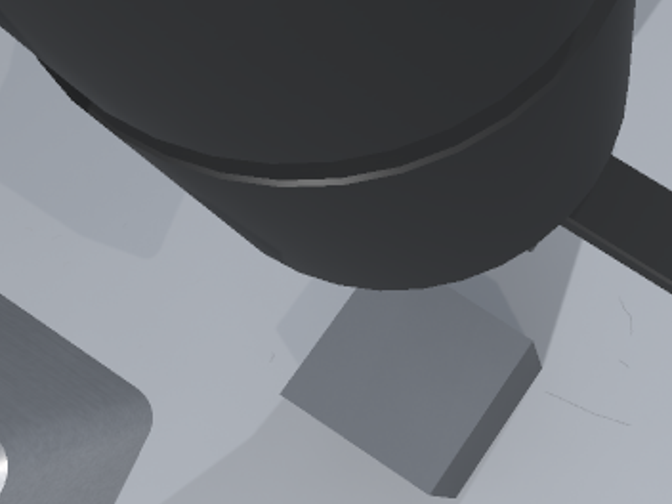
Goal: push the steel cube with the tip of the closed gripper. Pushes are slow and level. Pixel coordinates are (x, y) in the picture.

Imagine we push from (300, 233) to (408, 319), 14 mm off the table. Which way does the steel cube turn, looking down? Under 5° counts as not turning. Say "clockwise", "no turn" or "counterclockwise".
clockwise

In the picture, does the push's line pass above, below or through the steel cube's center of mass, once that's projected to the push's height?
Above it

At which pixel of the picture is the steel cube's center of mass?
(422, 379)

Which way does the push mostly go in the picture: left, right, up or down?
right
